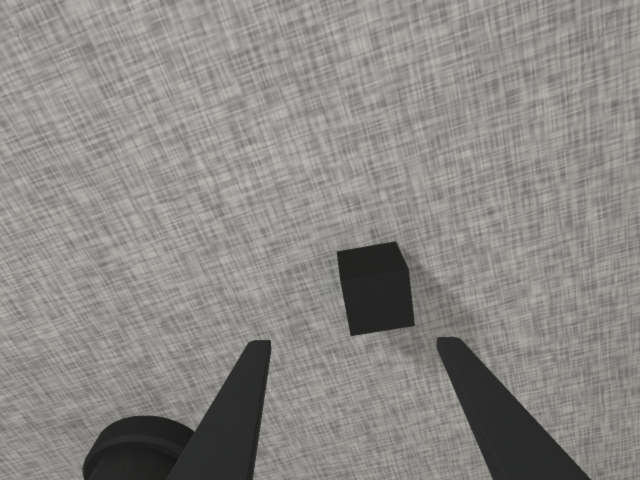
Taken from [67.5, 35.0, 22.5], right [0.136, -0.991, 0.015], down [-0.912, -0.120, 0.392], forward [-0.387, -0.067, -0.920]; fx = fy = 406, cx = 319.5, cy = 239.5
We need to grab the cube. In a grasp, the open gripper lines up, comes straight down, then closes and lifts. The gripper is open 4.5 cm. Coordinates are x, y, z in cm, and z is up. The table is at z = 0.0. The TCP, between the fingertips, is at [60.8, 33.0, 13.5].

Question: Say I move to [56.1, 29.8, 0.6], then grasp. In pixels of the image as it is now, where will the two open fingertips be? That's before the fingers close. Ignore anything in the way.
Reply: [336, 280] and [409, 279]

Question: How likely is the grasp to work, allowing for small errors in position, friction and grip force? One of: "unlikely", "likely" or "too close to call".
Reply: likely
